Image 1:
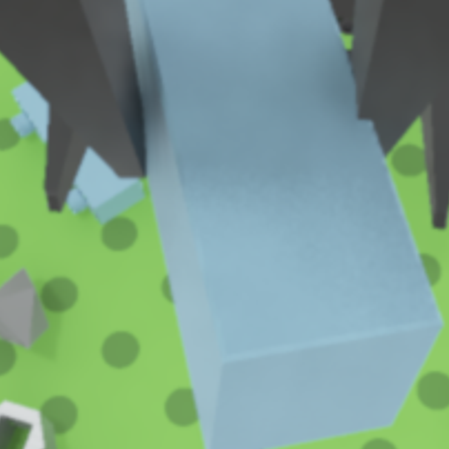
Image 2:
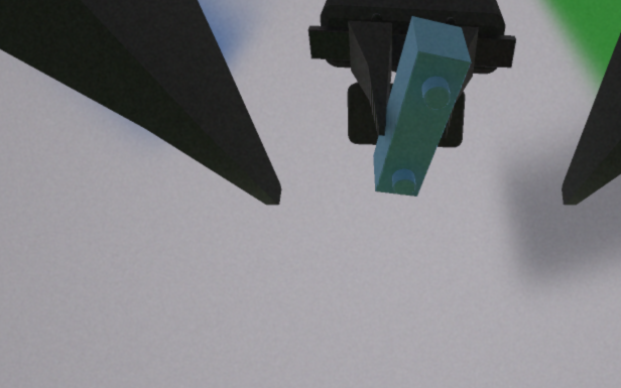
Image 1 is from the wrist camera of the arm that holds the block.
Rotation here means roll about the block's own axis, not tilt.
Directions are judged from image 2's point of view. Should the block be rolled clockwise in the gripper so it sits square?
no
